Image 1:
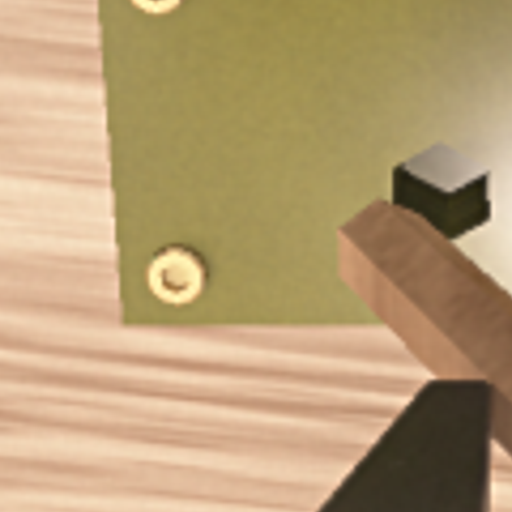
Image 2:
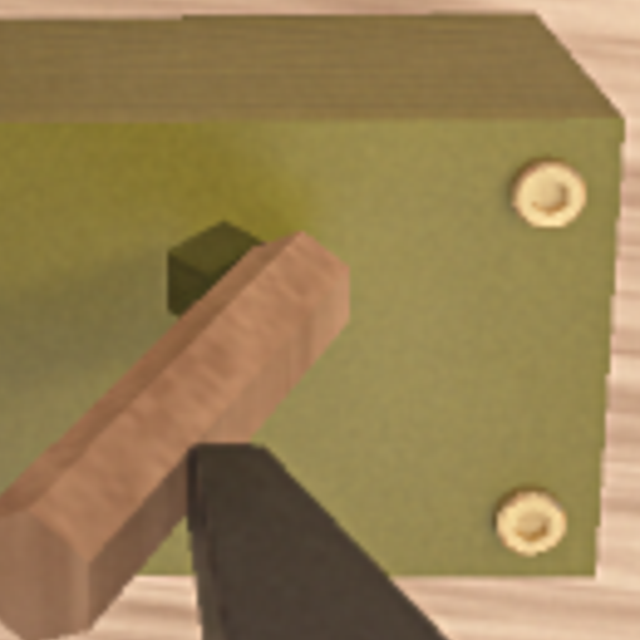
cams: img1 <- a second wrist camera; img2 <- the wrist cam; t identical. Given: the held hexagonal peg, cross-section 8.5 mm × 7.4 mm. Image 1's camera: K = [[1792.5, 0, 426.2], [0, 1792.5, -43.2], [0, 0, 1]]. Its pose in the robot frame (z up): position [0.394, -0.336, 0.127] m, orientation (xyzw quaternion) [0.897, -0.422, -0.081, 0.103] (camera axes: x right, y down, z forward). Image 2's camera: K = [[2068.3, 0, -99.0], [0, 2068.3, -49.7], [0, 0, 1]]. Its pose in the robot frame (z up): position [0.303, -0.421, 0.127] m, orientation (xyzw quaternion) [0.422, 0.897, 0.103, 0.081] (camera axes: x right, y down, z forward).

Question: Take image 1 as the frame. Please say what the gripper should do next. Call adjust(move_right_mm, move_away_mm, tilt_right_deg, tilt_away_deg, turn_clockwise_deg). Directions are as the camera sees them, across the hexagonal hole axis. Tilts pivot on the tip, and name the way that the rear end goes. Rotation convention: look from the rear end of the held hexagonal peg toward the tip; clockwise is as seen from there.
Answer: adjust(4.5, -3.1, -26, 6, -1)
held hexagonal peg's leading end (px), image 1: x=379, y=244
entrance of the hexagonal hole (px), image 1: x=440, y=194
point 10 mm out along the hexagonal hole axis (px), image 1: x=434, y=240
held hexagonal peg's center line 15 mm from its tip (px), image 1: x=451, y=314
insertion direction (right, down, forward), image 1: [0.06, -0.25, 0.97]
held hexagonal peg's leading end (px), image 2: x=299, y=284
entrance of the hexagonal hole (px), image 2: x=222, y=280
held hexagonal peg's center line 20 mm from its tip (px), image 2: x=193, y=399
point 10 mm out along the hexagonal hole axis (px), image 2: x=235, y=337
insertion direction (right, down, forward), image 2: [0.06, -0.25, 0.97]
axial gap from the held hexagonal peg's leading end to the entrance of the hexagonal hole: 0.58 cm
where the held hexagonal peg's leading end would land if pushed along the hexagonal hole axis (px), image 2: x=290, y=253
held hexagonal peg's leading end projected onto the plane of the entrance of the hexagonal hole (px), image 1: x=384, y=217
